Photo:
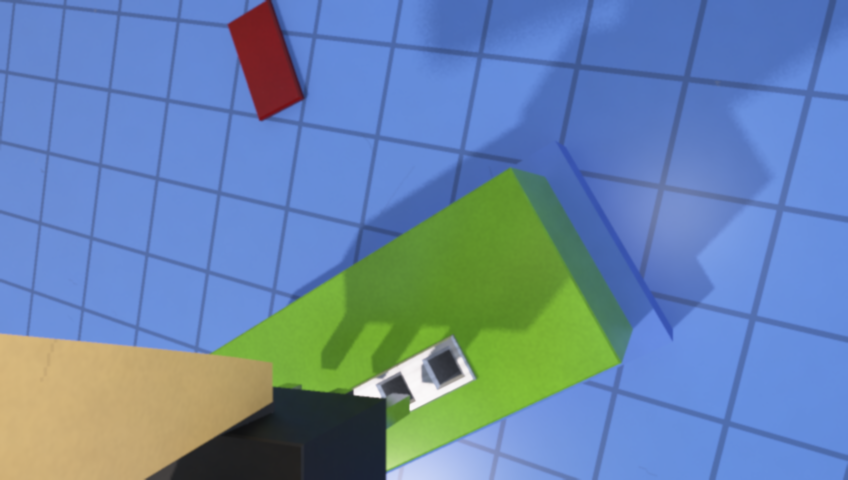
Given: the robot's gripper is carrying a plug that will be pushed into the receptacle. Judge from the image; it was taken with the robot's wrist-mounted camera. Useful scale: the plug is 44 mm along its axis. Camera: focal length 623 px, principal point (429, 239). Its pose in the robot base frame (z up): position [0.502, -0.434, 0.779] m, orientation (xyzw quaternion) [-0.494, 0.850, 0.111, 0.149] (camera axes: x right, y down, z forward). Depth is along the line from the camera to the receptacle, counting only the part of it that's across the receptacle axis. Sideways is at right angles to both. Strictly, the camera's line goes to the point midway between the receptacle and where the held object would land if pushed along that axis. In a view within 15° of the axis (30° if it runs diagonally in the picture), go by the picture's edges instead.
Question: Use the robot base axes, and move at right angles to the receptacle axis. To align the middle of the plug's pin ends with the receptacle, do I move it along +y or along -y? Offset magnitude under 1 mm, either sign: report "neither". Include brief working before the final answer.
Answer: Move toward the bottom of the picture ≈ 4.3 mm, along [-1.00, -0.06, 0.00]
Move to the far side ≈ -6.6 mm, along [-0.06, 1.00, 0.00]
y: 4.3 × -0.06 + -6.6 × 1.0 = -6.9 mm
=> -y
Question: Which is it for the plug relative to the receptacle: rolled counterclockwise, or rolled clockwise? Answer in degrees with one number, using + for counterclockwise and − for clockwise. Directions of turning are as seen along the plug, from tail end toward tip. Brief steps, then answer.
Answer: Across its tip, its midline runs from (345, 388) to (345, 406)
Matched to the receptacle, that would run from (341, 389) to (349, 406)
So it's rolled about 29° clockwise
=> -29
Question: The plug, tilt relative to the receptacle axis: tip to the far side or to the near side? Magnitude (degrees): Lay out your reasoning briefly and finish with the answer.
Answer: If it were straight, the plug would be seen about 33° from end-on
It's seen about 32° from end-on
Its tail end leans 33 - 32 = 1° to the near side, so its tip points to the far side
=> far side, 1°
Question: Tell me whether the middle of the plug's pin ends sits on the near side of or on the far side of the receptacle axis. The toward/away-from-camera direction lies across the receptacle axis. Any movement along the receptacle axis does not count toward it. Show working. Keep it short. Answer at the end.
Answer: Tip at (345, 397), receptacle at (395, 392)
Gap along the axis ≈ 6.3 mm
Pushed straight in, it lands at (360, 389)
Its miss has a component of 28.3 px to the far side
Scale that way ≈ 4.27 px/mm
Offset = 28.3 / 4.27 = 6.6 mm
=> far side
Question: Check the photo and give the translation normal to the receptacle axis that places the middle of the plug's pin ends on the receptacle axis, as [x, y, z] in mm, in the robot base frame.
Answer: [-3.9, -6.9, 0.0]
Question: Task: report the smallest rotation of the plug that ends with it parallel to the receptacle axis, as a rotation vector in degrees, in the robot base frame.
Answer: [-1, -2, 0]
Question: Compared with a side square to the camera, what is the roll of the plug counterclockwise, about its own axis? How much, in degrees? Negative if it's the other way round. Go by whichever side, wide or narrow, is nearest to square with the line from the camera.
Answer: -28
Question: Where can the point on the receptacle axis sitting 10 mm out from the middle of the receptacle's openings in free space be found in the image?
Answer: (373, 407)
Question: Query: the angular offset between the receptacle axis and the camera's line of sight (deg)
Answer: 29°
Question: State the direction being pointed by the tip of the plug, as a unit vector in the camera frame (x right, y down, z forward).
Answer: [0.36, 0.00, 0.93]
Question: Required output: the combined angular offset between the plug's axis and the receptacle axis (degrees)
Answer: 2°
